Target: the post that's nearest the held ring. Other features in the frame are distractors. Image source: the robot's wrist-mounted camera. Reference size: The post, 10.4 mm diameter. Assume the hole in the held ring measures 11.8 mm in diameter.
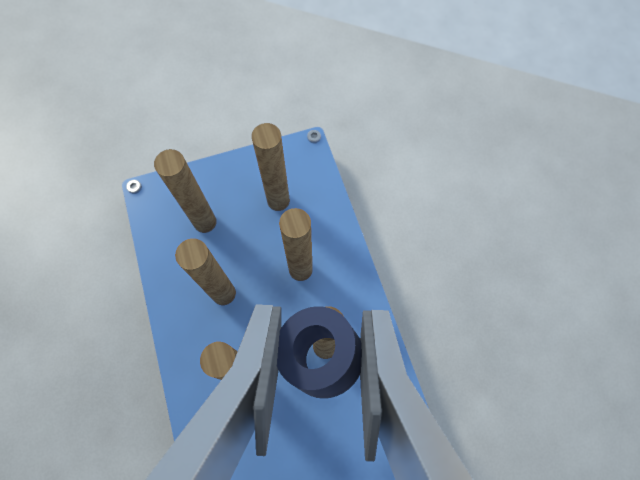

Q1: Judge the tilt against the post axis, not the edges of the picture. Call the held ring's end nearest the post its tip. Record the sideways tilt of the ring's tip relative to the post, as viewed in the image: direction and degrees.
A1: Right, 17°
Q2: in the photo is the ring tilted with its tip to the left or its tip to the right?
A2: right
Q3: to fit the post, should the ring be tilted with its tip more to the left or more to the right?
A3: left
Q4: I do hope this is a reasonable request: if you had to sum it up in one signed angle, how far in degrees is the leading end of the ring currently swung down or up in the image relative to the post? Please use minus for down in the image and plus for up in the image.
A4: -9°
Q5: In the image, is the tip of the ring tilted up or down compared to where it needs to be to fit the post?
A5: down
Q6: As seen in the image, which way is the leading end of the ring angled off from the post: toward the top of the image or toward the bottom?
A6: bottom
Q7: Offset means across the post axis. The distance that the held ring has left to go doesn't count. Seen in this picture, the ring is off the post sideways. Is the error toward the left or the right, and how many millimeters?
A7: Toward the left, 0.9 mm
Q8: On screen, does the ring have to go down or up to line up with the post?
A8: Up
